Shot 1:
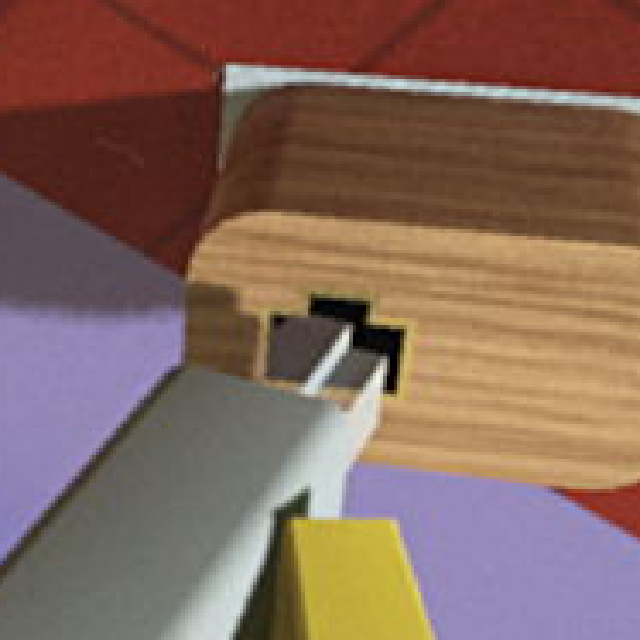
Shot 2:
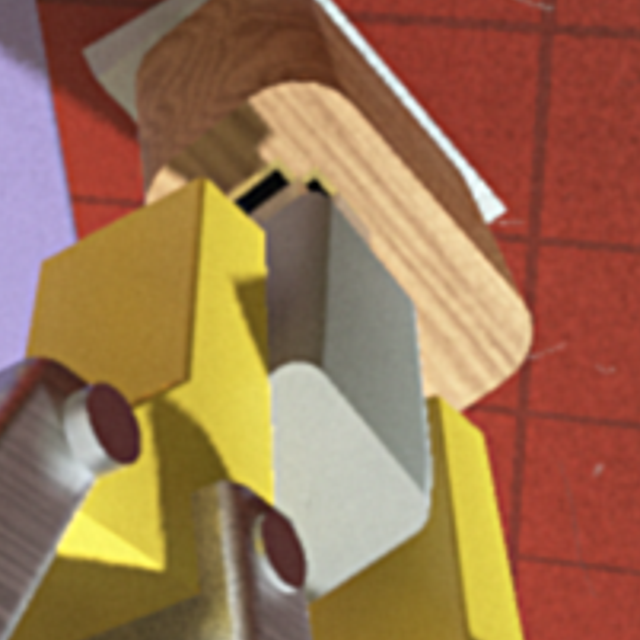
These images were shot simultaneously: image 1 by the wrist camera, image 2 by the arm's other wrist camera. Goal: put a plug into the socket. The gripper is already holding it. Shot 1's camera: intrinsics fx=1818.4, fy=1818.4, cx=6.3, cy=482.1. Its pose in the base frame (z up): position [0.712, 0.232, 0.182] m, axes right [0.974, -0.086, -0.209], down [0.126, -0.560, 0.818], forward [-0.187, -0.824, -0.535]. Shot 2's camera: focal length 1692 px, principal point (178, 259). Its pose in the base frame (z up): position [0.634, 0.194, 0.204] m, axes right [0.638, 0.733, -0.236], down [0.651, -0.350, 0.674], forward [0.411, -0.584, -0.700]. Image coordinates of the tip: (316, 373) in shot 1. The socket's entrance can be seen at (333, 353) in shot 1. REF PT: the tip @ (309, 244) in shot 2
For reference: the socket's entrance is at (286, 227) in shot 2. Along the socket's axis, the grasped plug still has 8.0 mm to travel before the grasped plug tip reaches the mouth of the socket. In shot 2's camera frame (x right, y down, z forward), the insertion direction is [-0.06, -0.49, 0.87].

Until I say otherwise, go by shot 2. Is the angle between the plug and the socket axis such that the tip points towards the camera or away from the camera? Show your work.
If it were straight, the plug would be seen about 30° from end-on
It's seen about 18° from end-on
Its back end leans 30 - 18 = 12° towards the camera, so its tip points away from the camera
So: Away
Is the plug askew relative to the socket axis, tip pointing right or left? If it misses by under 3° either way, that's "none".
Right
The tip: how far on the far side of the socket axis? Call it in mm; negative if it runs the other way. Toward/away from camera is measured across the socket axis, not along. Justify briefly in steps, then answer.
Shot 2: tip at (309, 244), socket at (286, 227)
Shot 1: tip at (316, 373), socket at (333, 353)
Let g be the gap along the axis, d the offset away from shot 2's camera, and s the offset to the right in shot 2
s ≈ 1.7 mm
In shot 2 it looks 2.1 mm out along the axis: 0.49 g + 0.87 d - 0.01 s = 2.1
In shot 1 it looks -1.2 mm across the axis (right is positive): 0.92 d + 0.39 s = -1.2
Solving: g = 7.9 mm, d = -2.0 mm
So: -2.0
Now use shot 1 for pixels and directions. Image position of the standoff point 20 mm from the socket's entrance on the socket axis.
(313, 476)
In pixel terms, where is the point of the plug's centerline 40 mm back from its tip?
(119, 639)
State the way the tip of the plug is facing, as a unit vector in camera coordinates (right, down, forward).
[0.46, -0.50, 0.74]
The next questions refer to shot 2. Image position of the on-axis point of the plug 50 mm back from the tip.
(290, 471)
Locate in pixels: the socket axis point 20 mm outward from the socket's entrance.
(312, 332)
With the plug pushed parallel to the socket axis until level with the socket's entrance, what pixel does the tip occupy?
(299, 205)
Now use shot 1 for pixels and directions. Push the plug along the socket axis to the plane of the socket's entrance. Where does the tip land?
(324, 328)
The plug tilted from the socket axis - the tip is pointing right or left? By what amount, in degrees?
Right, 14°
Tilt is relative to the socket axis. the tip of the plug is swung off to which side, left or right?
right
